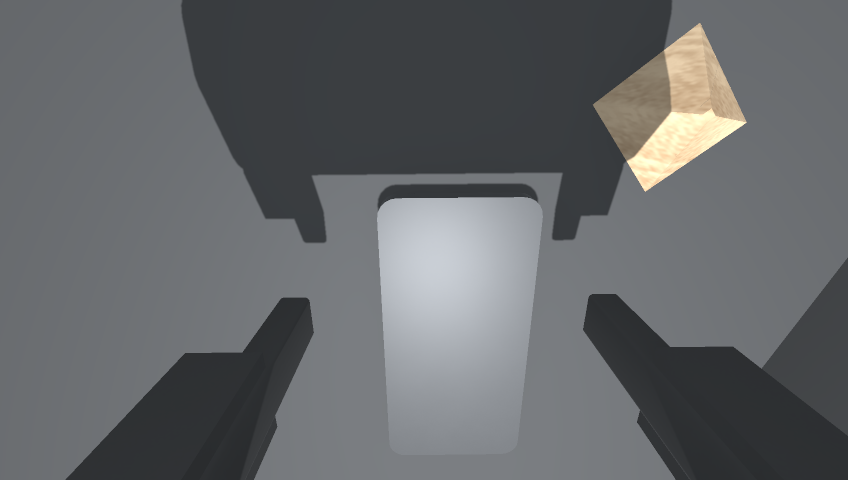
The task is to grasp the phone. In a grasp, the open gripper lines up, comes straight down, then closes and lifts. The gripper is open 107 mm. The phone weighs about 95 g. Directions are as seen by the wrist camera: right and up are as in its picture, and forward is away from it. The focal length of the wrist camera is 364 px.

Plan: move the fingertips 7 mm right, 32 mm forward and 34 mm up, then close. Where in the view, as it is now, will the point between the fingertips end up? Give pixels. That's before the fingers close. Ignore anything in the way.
(458, 229)

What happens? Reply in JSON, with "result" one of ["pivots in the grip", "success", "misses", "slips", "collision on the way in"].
{"result": "success"}

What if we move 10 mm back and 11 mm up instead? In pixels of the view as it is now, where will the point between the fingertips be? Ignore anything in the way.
(450, 289)

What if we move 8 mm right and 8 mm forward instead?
(467, 309)

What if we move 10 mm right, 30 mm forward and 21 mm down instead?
(466, 345)

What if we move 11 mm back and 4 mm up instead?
(450, 308)

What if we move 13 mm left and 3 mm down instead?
(414, 321)

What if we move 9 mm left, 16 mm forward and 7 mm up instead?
(426, 291)

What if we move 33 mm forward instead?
(444, 298)
